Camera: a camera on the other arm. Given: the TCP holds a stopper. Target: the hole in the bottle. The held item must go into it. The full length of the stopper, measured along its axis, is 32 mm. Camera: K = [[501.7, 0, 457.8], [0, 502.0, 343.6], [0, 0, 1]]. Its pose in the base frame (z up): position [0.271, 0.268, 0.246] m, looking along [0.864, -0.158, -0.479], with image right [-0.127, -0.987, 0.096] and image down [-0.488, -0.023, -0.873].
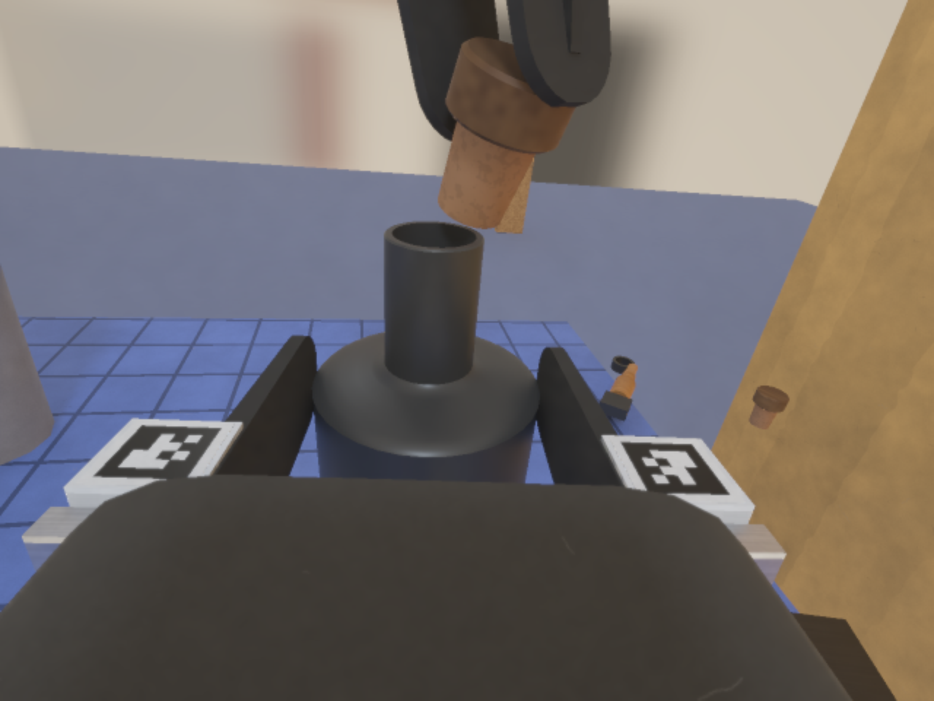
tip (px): [469, 208]
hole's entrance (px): [434, 234]
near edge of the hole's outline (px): [432, 247]
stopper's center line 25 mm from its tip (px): [509, 102]
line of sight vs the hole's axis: 73 deg
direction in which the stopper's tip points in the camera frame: [-0.31, 0.67, 0.67]
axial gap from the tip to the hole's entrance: 4 mm
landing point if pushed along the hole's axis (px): [468, 224]

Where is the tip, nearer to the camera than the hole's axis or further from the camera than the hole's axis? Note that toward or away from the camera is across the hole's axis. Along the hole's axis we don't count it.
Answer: further

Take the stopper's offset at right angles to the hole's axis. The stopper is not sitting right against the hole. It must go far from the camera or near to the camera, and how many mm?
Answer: Near to the camera, by 10 mm.

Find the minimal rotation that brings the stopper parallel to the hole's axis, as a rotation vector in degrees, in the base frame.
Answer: [-12, 17, 0]

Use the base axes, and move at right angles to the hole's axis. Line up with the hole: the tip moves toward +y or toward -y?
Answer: +y

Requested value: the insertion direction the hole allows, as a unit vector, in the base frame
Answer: [0.00, -0.03, -1.00]

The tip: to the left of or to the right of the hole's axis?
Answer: right

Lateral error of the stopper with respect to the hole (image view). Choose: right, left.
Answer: Right

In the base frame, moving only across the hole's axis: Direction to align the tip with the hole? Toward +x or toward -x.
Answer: -x

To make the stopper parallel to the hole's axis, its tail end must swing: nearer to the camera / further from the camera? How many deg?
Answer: further, 16 deg

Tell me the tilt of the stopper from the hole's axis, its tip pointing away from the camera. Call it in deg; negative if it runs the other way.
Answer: 16

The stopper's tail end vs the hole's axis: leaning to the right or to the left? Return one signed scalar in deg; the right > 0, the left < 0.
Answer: 14
